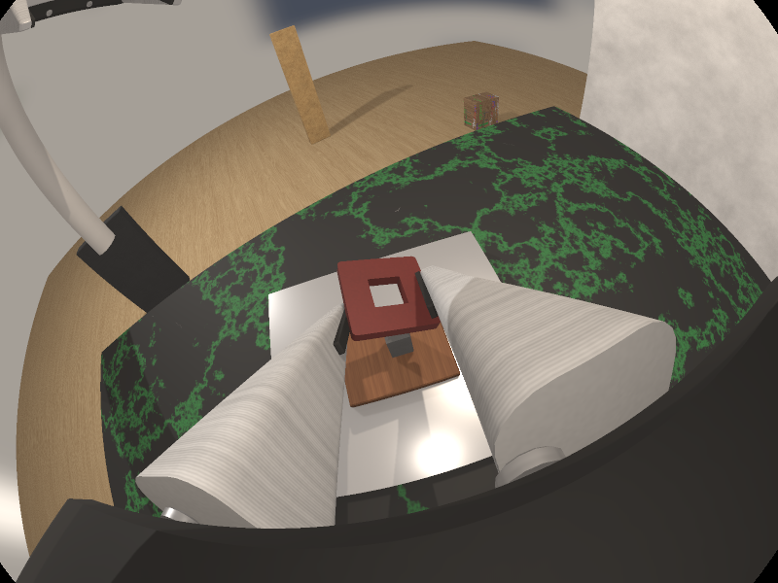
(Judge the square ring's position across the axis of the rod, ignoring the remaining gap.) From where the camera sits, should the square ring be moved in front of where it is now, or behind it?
behind
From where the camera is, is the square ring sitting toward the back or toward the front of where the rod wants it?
front
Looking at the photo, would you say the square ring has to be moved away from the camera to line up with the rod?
Yes
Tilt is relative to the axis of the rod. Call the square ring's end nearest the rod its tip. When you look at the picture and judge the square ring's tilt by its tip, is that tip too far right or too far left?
The tip is too far left.
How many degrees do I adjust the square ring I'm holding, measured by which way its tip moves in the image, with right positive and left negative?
20°
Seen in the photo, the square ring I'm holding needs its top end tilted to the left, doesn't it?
Yes
